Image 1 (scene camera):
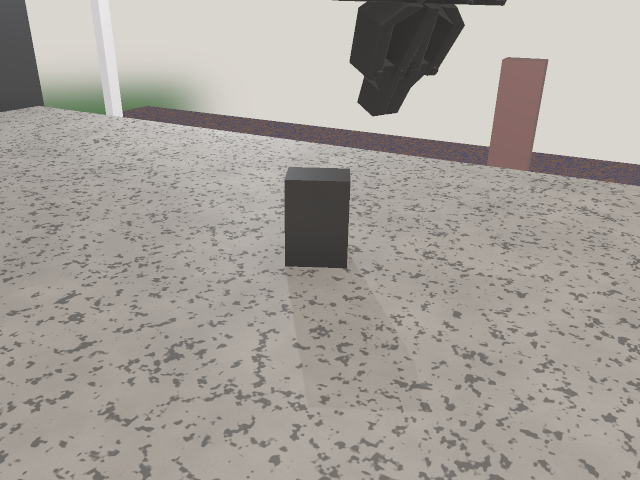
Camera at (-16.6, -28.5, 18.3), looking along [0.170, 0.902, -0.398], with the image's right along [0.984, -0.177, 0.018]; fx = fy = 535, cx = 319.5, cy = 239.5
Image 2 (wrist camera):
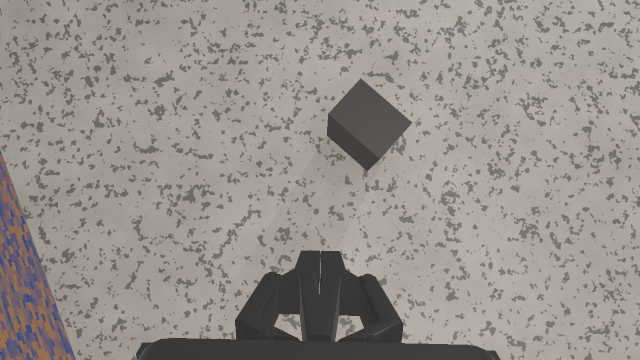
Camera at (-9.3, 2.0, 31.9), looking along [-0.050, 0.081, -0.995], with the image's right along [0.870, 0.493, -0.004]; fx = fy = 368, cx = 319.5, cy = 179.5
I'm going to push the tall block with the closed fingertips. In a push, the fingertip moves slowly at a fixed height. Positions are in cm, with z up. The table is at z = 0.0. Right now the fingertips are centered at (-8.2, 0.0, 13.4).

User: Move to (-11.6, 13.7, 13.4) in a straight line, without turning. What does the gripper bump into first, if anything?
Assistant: Nothing
